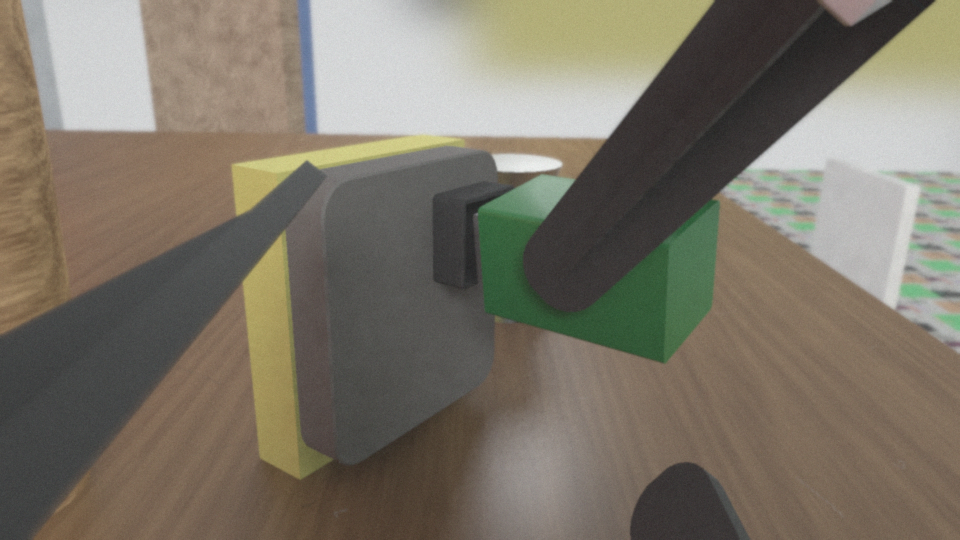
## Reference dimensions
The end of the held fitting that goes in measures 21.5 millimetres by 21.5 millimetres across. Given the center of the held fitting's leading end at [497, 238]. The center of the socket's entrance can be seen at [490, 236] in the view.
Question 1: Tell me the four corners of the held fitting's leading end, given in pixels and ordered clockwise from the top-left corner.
[472, 215], [515, 192], [518, 258], [478, 285]
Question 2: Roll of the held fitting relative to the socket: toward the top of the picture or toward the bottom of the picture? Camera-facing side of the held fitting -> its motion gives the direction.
Down
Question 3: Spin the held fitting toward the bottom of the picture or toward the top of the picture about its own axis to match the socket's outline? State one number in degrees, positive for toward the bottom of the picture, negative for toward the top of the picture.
-7.7
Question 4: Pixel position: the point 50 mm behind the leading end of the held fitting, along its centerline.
[668, 274]
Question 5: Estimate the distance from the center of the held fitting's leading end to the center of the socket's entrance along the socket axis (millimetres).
2 mm
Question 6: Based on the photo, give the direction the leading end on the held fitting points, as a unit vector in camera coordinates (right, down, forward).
[-0.82, -0.19, 0.55]
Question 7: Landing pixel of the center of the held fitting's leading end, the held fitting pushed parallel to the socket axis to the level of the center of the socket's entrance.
[490, 236]
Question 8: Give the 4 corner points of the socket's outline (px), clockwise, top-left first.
[466, 205], [512, 191], [510, 264], [466, 283]
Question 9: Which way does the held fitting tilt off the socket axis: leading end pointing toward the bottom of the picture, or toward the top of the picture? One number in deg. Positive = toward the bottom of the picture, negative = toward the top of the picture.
0.0
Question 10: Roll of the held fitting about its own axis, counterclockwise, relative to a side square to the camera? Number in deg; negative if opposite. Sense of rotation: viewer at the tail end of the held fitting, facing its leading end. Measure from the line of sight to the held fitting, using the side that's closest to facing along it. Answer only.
+27.0
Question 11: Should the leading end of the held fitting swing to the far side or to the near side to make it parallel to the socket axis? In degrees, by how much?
0.0 deg
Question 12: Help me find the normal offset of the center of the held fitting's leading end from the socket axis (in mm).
0 mm
